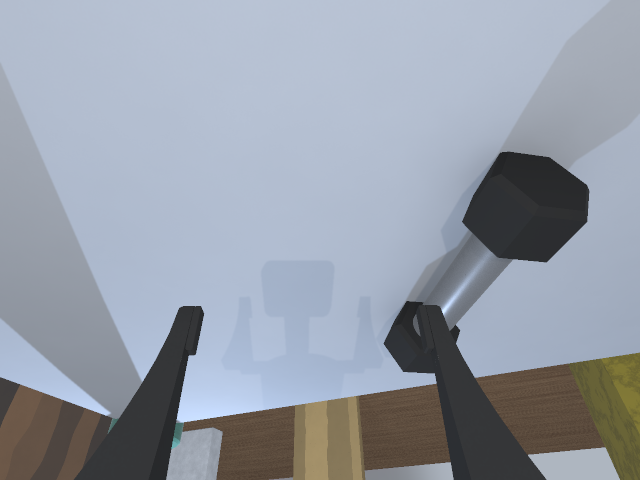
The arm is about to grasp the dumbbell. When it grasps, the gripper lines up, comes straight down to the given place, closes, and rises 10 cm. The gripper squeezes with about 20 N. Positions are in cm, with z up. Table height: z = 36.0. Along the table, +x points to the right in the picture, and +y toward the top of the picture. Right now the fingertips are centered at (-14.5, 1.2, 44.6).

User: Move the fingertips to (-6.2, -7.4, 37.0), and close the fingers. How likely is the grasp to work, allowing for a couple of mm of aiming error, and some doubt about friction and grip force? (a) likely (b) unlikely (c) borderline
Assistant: a
